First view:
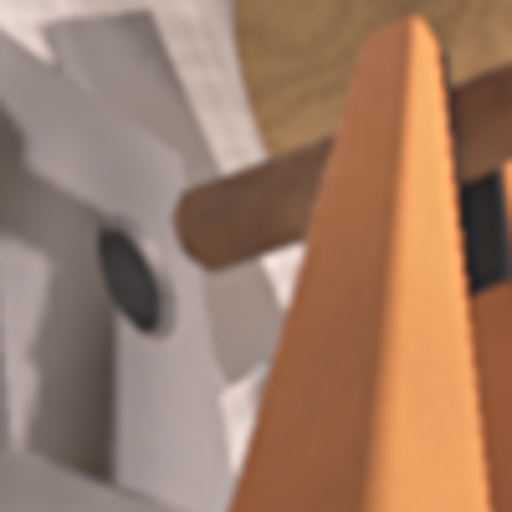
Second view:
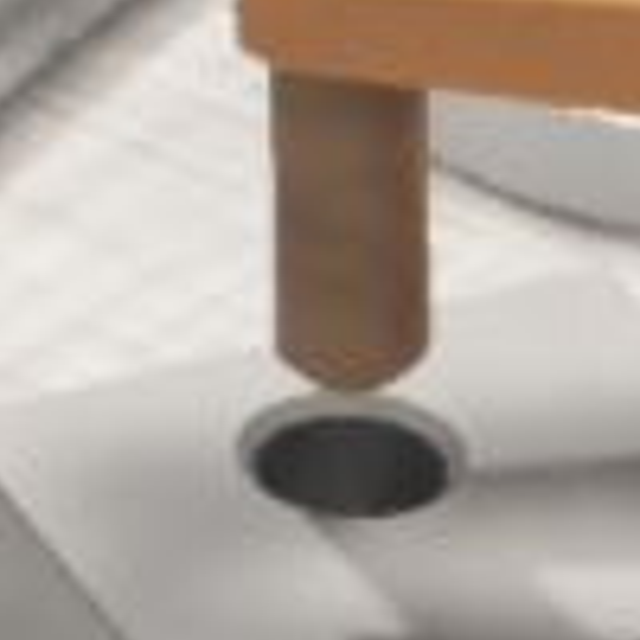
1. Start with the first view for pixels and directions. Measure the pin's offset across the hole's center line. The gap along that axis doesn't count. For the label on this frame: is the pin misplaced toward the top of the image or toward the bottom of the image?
Top
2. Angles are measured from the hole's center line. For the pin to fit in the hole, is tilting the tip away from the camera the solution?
Yes
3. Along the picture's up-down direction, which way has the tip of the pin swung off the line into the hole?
Upward
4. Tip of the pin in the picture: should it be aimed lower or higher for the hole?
lower
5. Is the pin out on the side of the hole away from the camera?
No
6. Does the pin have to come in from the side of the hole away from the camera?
No
